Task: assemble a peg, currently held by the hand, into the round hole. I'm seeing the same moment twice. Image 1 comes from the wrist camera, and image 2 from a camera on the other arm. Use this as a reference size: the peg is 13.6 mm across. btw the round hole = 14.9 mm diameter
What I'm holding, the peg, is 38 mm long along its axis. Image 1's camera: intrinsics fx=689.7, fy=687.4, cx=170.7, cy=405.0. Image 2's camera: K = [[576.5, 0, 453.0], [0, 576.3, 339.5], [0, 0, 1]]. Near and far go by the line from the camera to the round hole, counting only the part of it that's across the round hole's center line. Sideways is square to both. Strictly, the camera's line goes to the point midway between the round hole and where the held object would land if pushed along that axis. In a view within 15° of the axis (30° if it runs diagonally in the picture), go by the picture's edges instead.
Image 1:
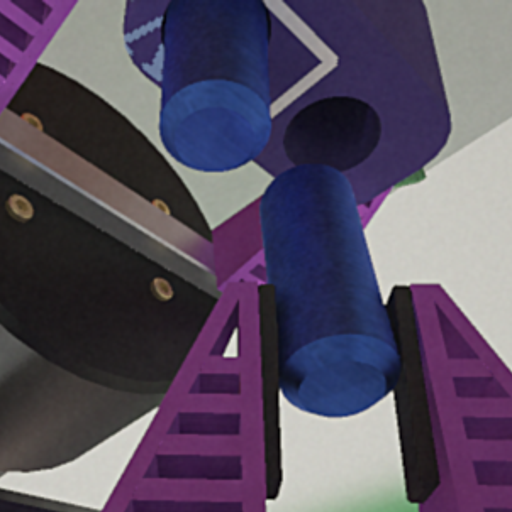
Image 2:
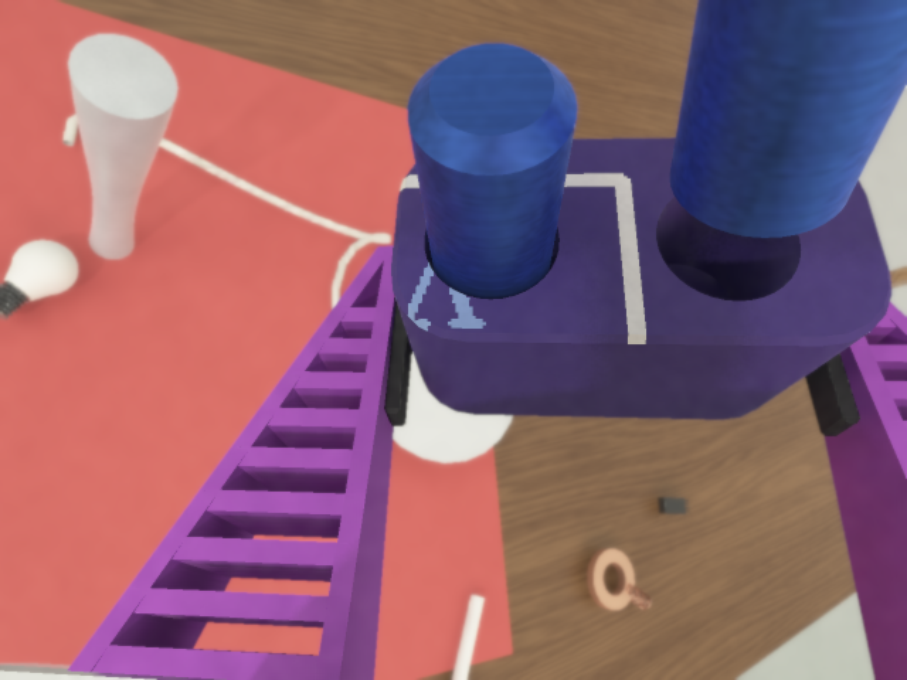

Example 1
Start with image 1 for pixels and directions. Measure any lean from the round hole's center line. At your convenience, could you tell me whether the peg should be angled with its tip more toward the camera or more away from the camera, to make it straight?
Toward
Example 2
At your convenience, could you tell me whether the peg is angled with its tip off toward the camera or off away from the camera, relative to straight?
Away
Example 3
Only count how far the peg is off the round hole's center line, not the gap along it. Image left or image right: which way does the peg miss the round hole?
Image left
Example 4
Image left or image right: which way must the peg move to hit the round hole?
Image right
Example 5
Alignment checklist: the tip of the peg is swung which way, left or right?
left
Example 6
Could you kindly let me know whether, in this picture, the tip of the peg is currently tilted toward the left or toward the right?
The tip is tilted toward the left.
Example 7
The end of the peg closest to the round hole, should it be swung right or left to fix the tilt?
It should be swung right.
